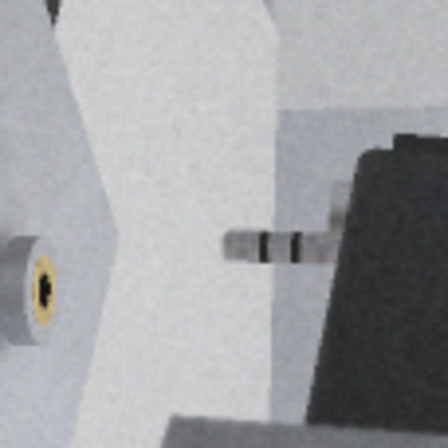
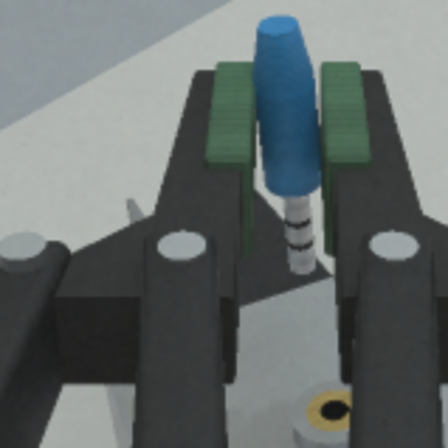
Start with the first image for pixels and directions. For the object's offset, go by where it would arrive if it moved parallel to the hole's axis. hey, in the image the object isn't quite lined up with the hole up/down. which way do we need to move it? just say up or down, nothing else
down

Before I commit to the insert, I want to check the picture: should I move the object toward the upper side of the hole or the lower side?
Move it toward the lower side in the picture.

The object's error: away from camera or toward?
Away from the camera.

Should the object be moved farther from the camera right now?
No
